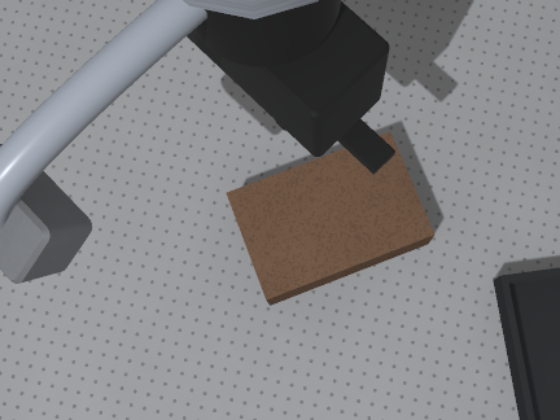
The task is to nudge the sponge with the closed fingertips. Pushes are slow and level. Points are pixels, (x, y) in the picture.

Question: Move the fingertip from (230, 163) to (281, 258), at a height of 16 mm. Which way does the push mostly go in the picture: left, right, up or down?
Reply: down

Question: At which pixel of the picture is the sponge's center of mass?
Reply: (329, 219)

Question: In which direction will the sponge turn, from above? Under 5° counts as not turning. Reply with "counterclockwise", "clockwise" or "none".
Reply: counterclockwise
